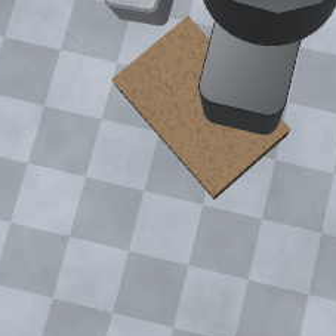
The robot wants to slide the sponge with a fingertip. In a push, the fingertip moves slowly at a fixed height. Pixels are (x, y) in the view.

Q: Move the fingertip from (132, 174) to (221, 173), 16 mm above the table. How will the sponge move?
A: It slides, and turns counterclockwise by about 20° (seen from above).
